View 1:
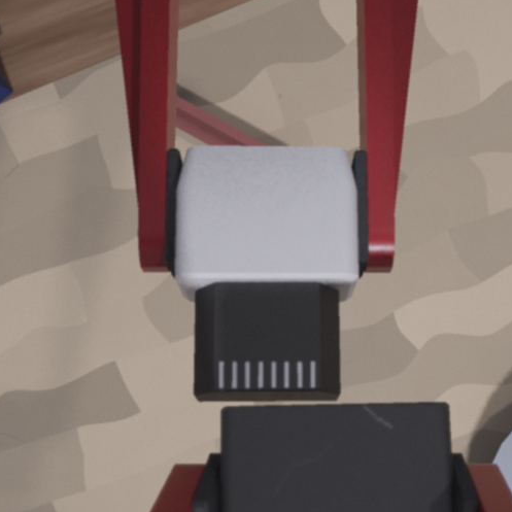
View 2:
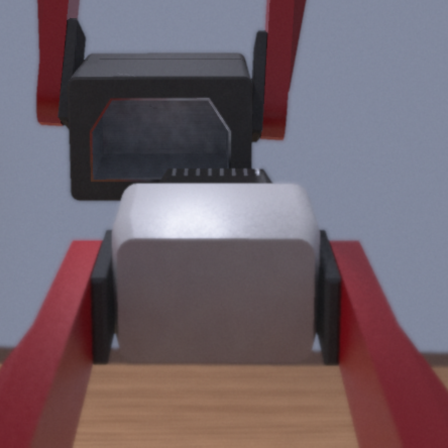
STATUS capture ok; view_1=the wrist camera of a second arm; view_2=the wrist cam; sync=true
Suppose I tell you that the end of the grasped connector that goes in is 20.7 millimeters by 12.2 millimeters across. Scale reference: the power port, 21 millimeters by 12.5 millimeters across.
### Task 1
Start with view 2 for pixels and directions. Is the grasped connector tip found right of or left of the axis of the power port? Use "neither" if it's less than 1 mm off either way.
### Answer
right

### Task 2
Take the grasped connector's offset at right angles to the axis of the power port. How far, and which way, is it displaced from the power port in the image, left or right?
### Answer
9.1 mm right

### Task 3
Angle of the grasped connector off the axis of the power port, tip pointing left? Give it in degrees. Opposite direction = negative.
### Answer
-1

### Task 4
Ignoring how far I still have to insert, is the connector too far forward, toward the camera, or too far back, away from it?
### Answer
It's too far back.

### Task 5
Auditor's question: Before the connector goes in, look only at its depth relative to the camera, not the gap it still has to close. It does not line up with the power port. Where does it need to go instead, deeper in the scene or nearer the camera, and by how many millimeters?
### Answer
Nearer the camera, 9.1 mm

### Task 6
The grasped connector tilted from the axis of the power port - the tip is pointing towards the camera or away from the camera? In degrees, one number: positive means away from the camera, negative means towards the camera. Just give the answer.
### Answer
-1

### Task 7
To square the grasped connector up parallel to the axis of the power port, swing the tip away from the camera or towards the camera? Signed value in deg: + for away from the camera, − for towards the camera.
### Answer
1
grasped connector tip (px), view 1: (267, 396)
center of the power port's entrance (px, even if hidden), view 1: (331, 411)
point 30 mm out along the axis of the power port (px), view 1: (326, 193)
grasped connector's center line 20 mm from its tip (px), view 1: (267, 260)
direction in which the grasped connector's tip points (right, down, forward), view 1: [0.01, 0.98, -0.22]
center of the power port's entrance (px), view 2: (160, 140)
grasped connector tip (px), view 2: (215, 206)
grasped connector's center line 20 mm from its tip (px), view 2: (215, 255)
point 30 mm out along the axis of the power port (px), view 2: (149, 199)
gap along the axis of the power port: 3.2 mm
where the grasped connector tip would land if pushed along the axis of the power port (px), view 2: (215, 200)
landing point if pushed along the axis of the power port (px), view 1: (267, 419)

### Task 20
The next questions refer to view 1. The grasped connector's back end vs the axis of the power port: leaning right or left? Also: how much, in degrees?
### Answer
1° right

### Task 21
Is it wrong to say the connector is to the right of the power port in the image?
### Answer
Yes

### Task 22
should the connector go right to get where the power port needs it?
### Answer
yes
